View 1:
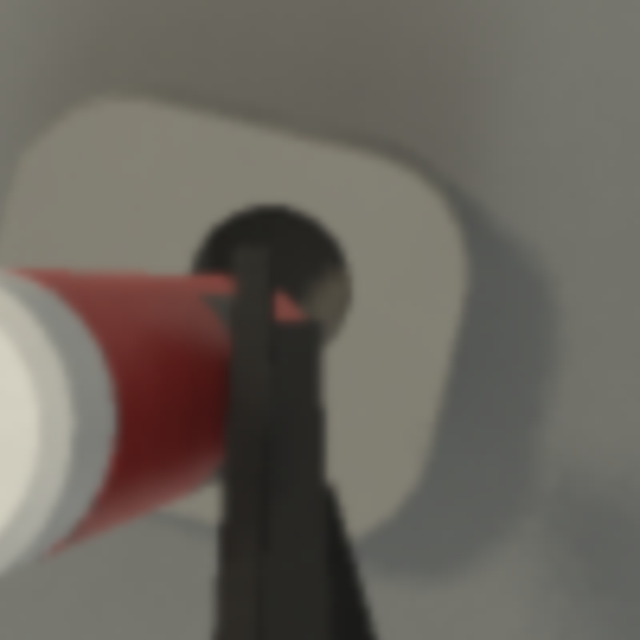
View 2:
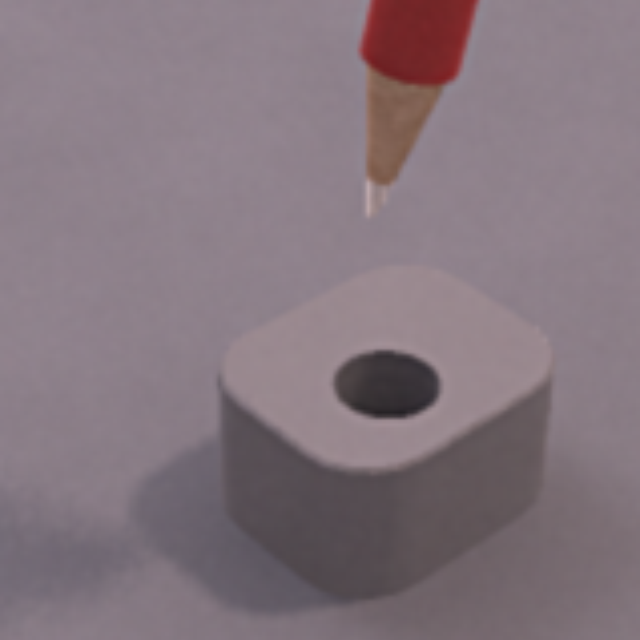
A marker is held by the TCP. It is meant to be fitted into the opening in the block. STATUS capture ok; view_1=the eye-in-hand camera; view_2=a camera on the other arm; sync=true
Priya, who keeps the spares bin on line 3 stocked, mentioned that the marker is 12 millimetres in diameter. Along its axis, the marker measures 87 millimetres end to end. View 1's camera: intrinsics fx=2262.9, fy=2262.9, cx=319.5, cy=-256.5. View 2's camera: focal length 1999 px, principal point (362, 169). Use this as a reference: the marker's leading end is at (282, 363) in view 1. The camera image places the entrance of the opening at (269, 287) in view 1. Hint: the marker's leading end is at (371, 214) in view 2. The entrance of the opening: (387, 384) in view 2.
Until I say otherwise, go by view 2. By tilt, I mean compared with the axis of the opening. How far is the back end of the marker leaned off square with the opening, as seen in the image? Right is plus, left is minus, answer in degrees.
10°

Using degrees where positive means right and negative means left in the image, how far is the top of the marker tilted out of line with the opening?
10°

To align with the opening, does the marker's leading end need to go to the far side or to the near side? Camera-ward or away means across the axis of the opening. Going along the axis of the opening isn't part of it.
far side

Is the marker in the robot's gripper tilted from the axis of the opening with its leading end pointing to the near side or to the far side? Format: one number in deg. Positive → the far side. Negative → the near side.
-1
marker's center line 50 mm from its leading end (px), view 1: (130, 390)
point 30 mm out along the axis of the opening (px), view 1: (246, 344)
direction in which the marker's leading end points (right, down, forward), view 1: [0.14, 0.23, 0.96]
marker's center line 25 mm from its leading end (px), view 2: (415, 35)
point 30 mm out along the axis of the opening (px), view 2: (395, 189)
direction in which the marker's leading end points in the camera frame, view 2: [-0.20, 0.83, 0.52]
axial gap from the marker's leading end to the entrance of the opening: 27 mm
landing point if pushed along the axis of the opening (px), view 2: (364, 388)
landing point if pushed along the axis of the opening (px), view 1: (298, 309)
